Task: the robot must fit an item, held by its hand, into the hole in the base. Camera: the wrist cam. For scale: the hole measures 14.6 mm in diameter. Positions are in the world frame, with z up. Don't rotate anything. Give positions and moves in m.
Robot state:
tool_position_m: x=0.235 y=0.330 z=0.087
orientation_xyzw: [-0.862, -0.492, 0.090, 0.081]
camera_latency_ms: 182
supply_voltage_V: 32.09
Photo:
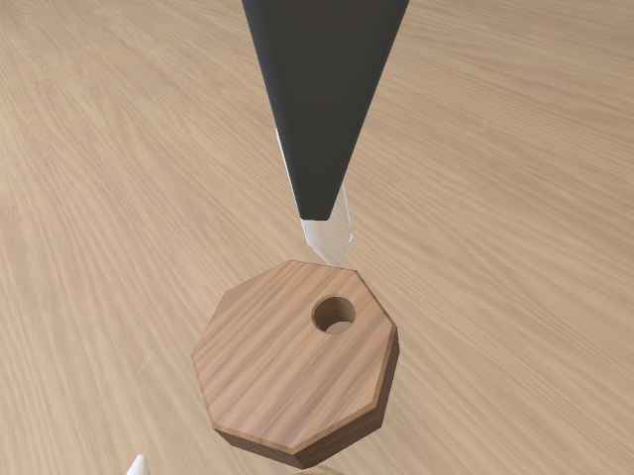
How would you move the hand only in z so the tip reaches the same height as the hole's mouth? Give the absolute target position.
x=0.235 y=0.330 z=0.045
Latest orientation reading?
[-0.862, -0.492, 0.090, 0.081]
